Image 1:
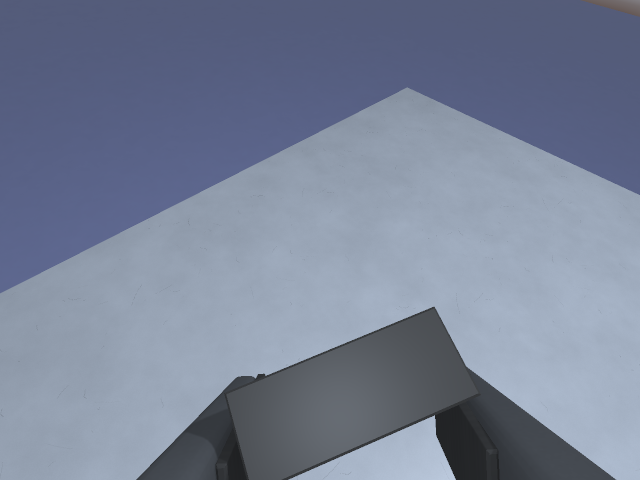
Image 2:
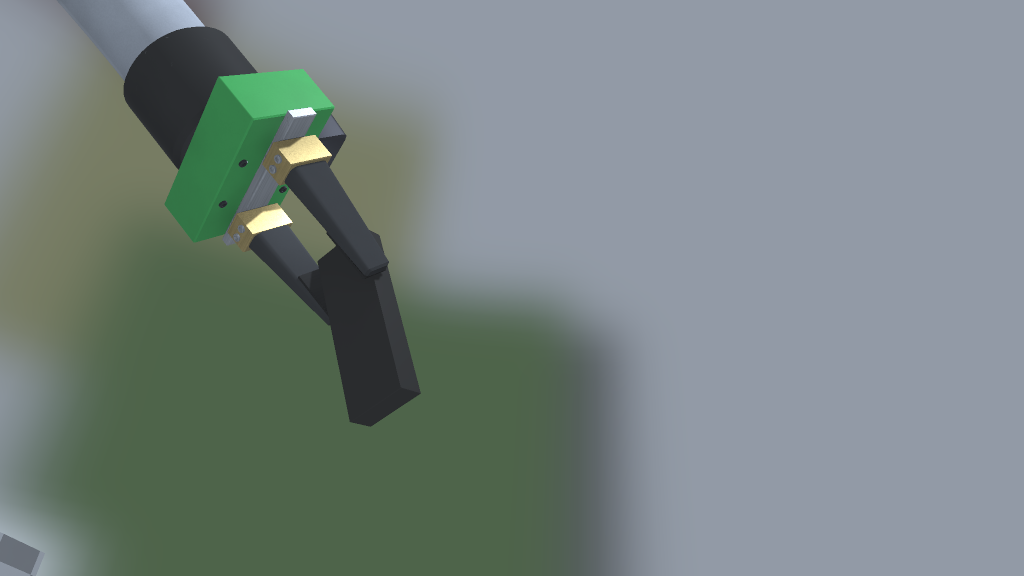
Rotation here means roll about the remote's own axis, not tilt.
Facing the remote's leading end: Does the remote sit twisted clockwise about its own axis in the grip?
yes
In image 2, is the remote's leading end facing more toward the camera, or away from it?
toward
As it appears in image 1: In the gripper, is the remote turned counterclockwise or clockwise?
counterclockwise
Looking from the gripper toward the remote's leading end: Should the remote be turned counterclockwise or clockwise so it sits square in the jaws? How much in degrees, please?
18 degrees clockwise
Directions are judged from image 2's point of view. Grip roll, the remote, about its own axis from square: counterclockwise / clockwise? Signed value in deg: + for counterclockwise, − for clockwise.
-18
